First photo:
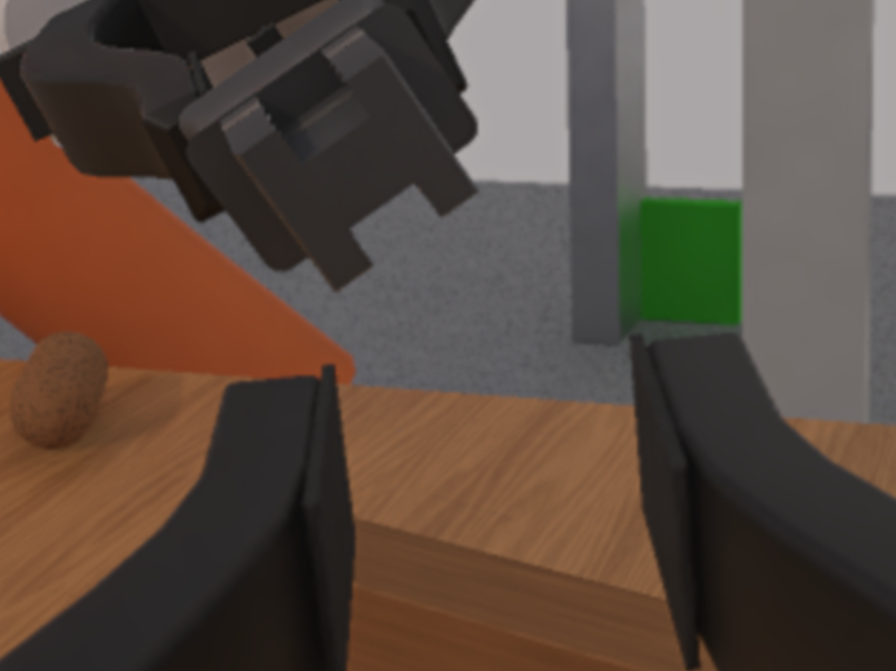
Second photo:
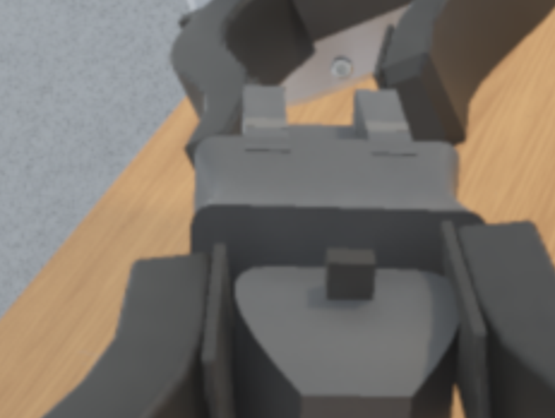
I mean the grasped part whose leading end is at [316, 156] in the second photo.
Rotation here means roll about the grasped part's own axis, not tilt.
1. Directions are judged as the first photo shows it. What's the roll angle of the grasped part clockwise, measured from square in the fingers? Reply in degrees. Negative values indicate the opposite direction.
-8
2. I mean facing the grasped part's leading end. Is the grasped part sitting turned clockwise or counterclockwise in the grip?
counterclockwise
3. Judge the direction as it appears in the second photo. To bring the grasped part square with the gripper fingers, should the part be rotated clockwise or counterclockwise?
counterclockwise
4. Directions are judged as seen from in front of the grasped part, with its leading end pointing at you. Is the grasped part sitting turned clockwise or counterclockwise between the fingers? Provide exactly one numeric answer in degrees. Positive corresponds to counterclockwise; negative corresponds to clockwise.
8
